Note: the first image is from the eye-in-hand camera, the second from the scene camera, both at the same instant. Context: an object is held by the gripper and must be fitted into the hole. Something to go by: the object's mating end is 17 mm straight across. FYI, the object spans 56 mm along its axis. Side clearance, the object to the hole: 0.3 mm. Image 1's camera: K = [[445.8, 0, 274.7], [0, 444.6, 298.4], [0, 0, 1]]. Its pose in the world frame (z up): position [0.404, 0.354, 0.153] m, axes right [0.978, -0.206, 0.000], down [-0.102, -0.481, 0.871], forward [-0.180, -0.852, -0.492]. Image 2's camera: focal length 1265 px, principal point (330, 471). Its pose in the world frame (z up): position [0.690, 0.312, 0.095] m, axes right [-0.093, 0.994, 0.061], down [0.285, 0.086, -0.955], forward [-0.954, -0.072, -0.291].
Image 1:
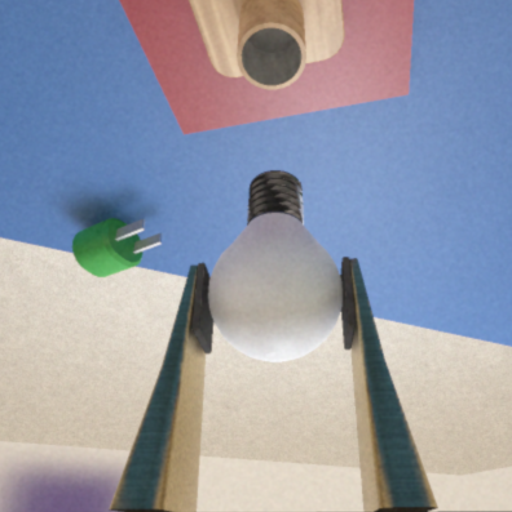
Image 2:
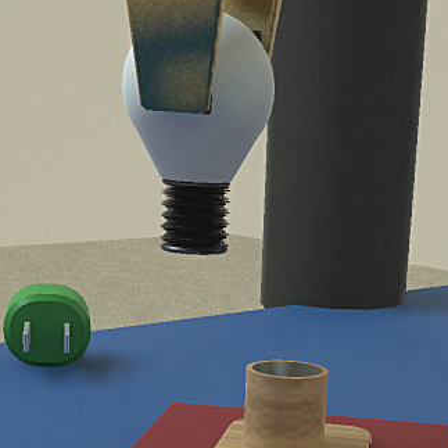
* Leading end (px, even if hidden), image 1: (275, 188)
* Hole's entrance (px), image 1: (271, 58)
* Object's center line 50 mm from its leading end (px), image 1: (275, 334)
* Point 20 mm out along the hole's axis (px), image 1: (271, 103)
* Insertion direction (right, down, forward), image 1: [0.00, -0.87, 0.49]
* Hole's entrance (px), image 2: (287, 369)
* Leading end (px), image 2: (194, 250)
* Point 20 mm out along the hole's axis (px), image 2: (291, 288)
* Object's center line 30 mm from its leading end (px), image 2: (197, 123)
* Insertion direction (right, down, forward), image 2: [-0.06, 0.95, 0.29]
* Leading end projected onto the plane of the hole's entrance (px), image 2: (190, 357)
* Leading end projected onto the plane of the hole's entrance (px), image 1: (275, 129)
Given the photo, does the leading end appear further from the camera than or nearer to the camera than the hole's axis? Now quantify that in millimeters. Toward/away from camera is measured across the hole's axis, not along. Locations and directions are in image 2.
Further, 8 mm
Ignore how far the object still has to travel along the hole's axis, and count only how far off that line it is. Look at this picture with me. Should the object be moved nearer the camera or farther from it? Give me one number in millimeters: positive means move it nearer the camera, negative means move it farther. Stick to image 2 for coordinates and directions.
+8 mm
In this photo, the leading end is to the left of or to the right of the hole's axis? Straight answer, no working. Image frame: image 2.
Left
